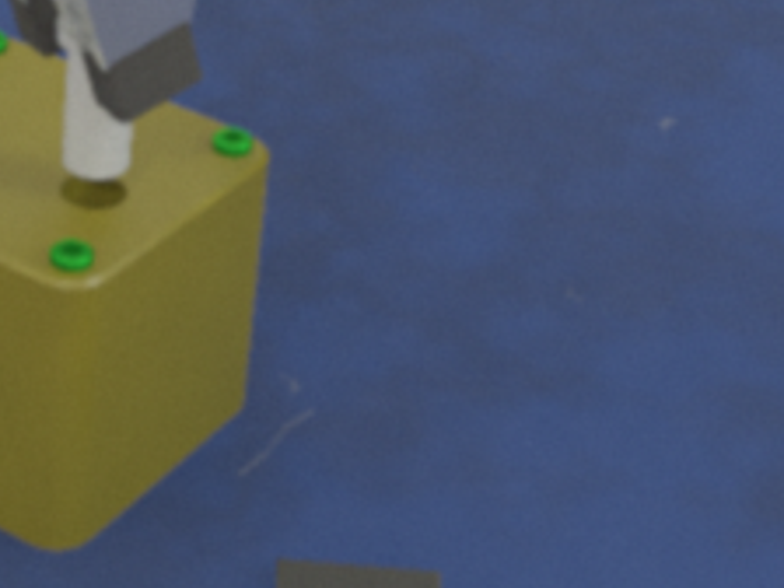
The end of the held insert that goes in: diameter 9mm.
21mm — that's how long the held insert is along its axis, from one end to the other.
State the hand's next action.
It's lined up and straight, so push it straight in.
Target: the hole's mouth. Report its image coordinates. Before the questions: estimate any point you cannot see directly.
(93, 191)
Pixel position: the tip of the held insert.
(95, 160)
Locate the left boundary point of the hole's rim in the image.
(59, 189)
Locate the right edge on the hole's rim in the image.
(127, 193)
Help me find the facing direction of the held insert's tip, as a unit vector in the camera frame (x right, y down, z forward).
[-0.07, 0.88, 0.47]
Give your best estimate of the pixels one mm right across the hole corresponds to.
7.3
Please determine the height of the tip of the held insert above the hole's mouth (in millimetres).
4.8 mm
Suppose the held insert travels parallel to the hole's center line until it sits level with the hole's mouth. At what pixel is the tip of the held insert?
(93, 191)
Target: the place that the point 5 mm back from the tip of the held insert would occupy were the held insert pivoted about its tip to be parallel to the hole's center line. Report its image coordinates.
(97, 128)
